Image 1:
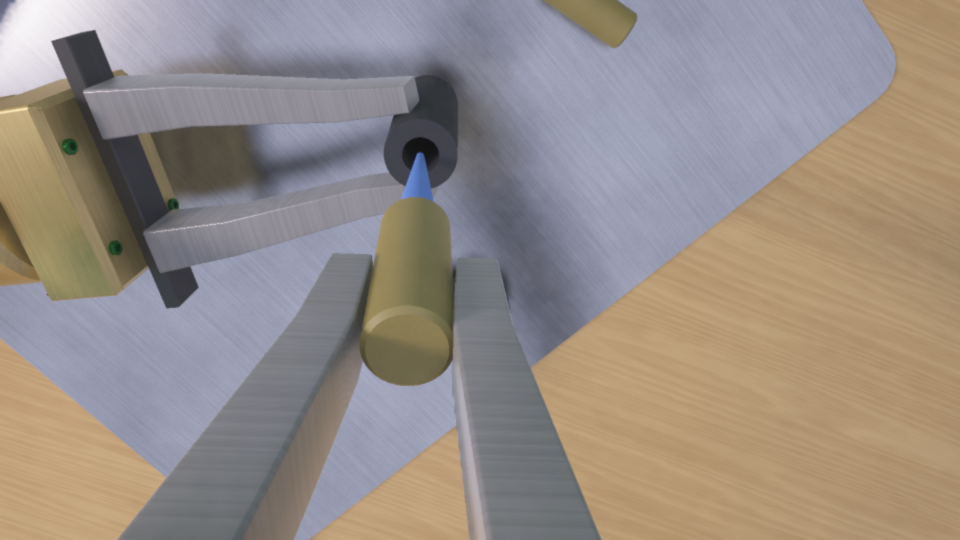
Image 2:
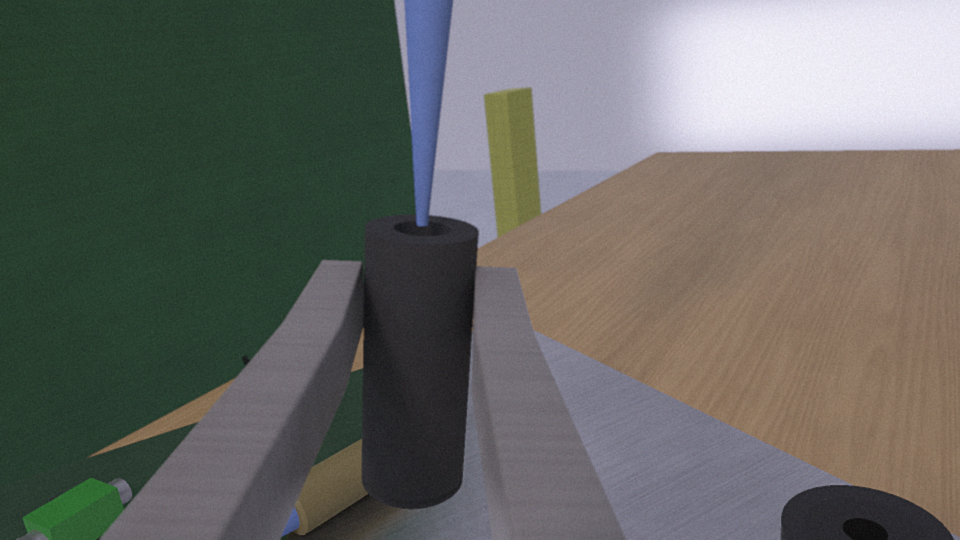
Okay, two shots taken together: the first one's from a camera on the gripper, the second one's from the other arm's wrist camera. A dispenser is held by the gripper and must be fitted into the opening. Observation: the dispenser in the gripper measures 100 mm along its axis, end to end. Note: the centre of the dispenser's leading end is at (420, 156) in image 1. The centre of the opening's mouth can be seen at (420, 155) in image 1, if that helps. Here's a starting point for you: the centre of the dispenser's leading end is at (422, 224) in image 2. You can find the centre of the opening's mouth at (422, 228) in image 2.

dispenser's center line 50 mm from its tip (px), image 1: (415, 226)
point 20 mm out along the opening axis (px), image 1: (416, 180)
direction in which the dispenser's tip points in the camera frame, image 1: [-0.05, -0.45, 0.89]
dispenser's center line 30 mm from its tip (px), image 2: (427, 55)
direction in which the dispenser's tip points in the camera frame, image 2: [-0.05, 0.96, 0.28]
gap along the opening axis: 0.7 mm
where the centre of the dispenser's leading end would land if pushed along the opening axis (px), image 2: (422, 228)
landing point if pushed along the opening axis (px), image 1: (420, 155)

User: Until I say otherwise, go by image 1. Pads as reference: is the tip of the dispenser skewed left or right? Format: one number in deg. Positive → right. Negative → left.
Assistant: -3

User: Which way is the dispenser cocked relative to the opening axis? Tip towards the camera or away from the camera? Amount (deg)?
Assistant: away, 1 degree

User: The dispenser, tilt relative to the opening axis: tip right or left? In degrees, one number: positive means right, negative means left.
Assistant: -1

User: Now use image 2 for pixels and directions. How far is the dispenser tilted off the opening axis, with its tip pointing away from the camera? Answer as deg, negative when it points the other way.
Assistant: -2

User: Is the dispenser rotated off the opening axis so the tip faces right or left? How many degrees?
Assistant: right, 1 degree

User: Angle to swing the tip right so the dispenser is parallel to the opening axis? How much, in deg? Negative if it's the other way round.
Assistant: -1
